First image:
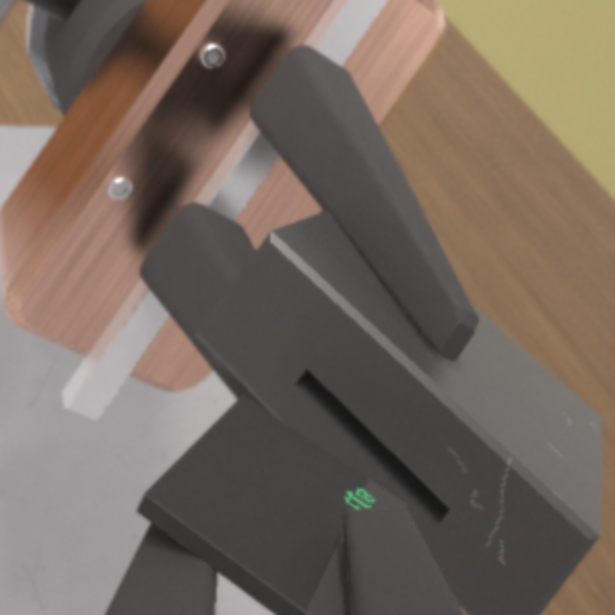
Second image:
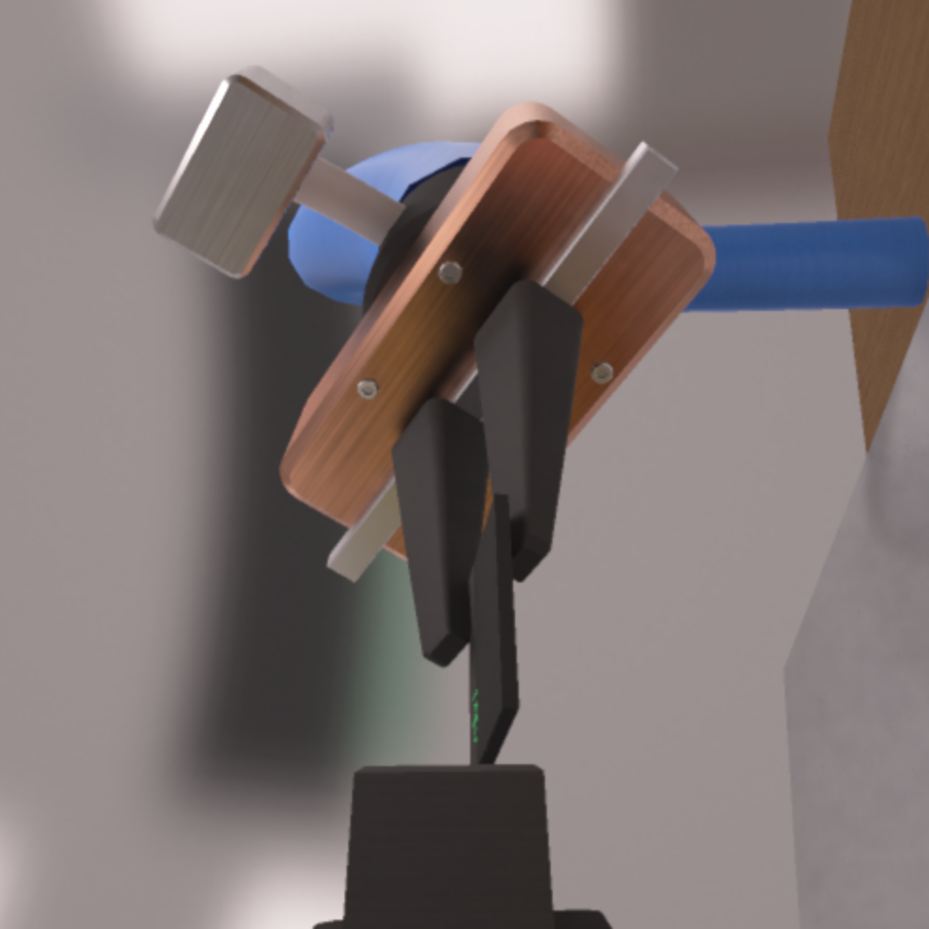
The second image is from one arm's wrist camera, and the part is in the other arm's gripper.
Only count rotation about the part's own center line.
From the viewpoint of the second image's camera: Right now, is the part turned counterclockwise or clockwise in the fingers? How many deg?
27.4° counterclockwise
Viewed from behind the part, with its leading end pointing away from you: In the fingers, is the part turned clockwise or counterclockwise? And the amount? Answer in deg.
27.4° clockwise
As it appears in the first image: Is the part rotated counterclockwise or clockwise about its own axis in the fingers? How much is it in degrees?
27.4° clockwise
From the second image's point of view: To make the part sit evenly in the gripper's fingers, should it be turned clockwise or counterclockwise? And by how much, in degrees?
27.4° clockwise
